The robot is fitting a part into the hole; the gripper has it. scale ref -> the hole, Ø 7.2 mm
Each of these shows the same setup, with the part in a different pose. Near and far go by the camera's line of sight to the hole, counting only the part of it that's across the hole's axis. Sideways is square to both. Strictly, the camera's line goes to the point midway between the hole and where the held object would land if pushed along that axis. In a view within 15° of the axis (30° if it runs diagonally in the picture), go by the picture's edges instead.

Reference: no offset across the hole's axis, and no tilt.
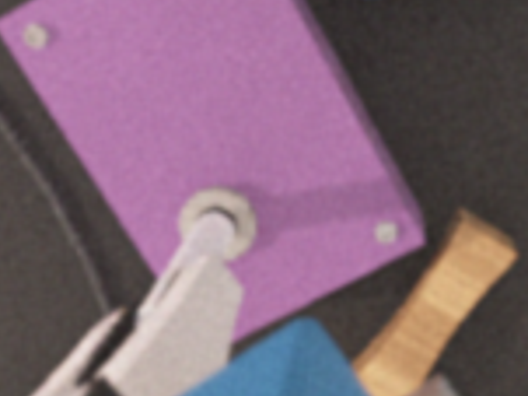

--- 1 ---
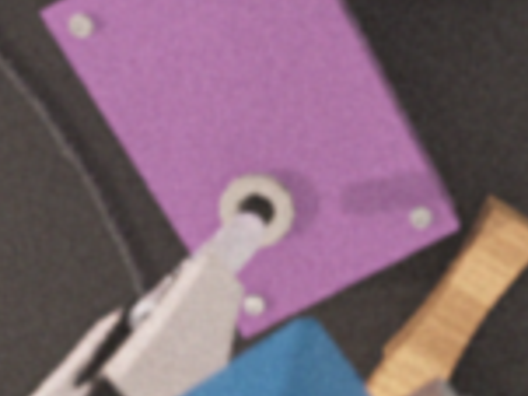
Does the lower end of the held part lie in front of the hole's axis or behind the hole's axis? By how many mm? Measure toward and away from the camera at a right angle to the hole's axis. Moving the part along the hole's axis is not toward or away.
1.7 mm behind
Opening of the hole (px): (256,212)
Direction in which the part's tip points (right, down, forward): [0.13, -0.28, 0.95]

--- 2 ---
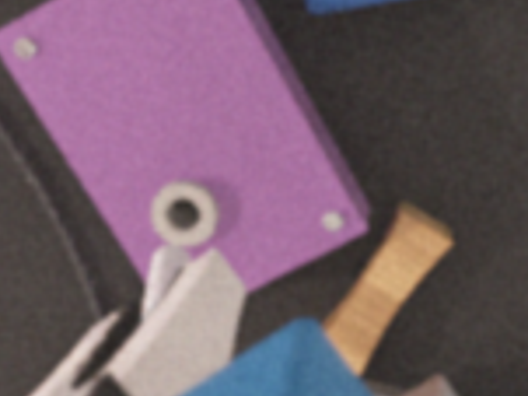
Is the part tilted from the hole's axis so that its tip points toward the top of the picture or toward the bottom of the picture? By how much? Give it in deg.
8.1 degrees down
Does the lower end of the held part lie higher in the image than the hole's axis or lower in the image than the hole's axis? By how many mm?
0.6 mm lower
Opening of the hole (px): (183,215)
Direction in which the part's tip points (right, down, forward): [-0.21, -0.15, 0.97]

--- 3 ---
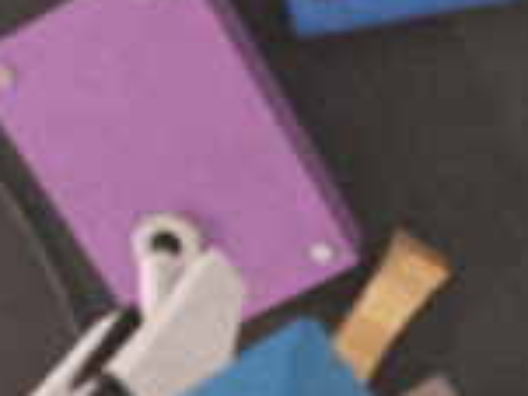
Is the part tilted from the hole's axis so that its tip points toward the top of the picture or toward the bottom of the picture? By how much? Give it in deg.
10.1 degrees down
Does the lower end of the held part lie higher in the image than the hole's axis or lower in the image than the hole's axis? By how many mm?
2.5 mm higher
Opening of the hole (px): (166,247)
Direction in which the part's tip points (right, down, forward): [-0.26, -0.12, 0.96]

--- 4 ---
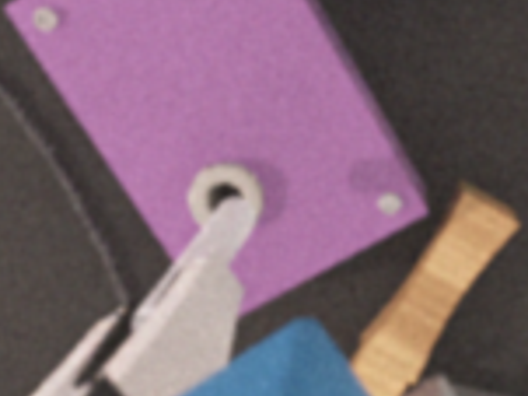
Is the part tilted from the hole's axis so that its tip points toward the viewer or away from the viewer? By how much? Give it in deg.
6.5 degrees toward
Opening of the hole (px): (225,201)
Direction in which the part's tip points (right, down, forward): [0.08, -0.36, 0.93]

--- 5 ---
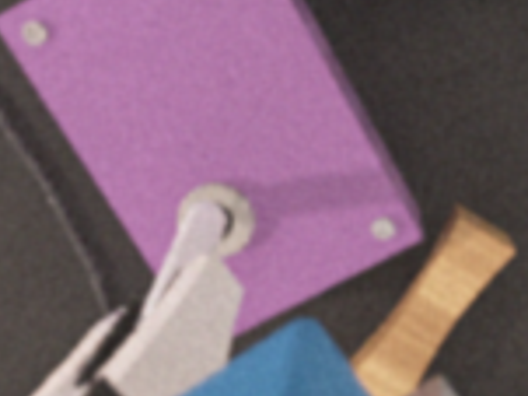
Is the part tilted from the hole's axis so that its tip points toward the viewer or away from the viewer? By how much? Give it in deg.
1.6 degrees toward
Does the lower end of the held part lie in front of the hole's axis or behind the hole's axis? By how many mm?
1.0 mm in front
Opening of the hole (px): (215,222)
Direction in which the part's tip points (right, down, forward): [-0.06, -0.35, 0.94]

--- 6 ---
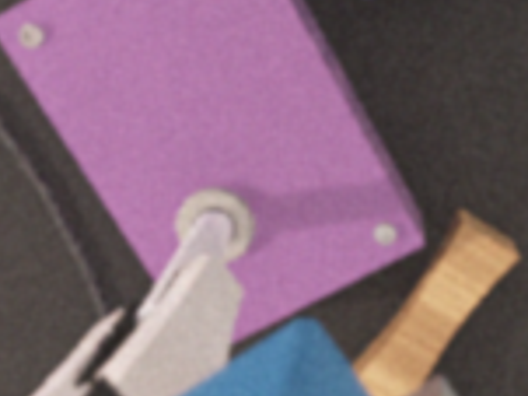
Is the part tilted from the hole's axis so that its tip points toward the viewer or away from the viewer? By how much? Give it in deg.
0.3 degrees toward
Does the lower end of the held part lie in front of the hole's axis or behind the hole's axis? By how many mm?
0.0 mm
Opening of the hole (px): (214,228)
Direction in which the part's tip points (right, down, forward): [-0.03, -0.30, 0.95]

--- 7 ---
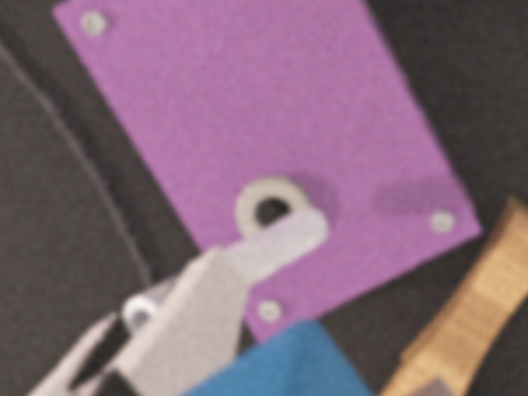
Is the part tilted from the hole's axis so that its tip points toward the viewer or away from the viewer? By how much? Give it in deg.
10.7 degrees toward
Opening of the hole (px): (273,215)
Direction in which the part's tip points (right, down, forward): [0.42, -0.29, 0.86]
